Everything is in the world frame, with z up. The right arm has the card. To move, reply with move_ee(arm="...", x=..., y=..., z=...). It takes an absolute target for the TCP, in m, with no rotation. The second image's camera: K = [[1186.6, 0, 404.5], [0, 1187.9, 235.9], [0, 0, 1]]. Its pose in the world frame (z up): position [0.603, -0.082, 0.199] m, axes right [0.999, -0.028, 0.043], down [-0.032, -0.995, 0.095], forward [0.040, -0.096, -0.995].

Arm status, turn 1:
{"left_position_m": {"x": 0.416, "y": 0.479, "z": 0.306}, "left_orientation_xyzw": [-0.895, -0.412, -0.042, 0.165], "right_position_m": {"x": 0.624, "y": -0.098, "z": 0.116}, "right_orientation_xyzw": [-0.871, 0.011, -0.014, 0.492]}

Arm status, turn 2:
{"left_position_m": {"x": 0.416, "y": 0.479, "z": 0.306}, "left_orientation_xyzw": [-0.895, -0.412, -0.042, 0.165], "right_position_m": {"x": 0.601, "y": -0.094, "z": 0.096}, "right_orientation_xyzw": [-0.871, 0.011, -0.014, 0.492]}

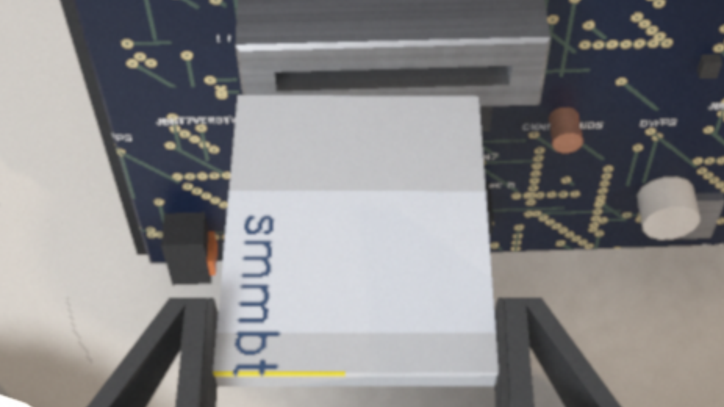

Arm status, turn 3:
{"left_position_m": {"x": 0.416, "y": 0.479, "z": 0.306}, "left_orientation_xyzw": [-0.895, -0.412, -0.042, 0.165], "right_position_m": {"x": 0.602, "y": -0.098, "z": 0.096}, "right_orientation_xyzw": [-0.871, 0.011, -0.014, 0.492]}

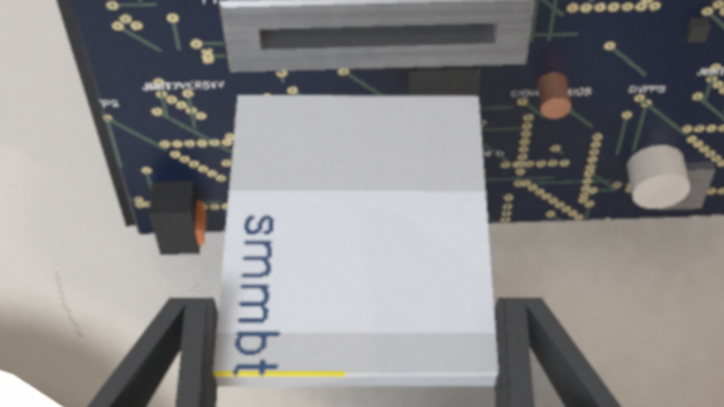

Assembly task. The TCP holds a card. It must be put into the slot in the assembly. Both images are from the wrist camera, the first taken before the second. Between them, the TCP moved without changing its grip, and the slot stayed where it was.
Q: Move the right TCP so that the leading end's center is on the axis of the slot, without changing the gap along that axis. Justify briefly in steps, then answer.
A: Now at {"x": 0.602, "y": -0.098, "z": 0.096}
Move by {"x": 0.002, "y": 0.000, "z": 0.000}
x: 0.602 + 0.002 = 0.604
y: -0.098 + 0.000 = -0.098
z: 0.096 + 0.000 = 0.096
Answer: move_ee(arm="right", x=0.604, y=-0.098, z=0.096)
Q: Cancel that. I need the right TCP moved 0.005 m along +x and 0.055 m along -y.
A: move_ee(arm="right", x=0.607, y=-0.153, z=0.096)
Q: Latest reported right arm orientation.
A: [-0.871, 0.011, -0.014, 0.492]
